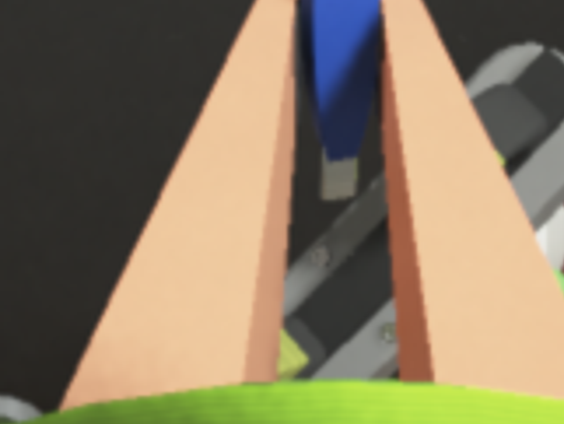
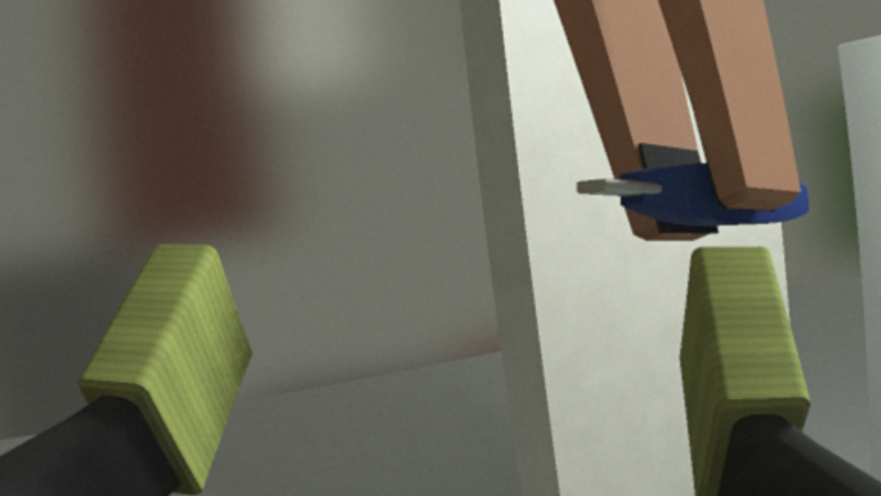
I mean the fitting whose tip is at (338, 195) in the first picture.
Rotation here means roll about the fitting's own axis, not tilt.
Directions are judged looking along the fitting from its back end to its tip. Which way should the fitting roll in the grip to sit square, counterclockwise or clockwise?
clockwise

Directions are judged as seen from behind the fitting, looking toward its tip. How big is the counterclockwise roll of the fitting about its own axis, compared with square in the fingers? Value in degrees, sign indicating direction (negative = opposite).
16

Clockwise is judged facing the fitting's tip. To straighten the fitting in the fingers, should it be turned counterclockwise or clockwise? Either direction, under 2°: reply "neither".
counterclockwise
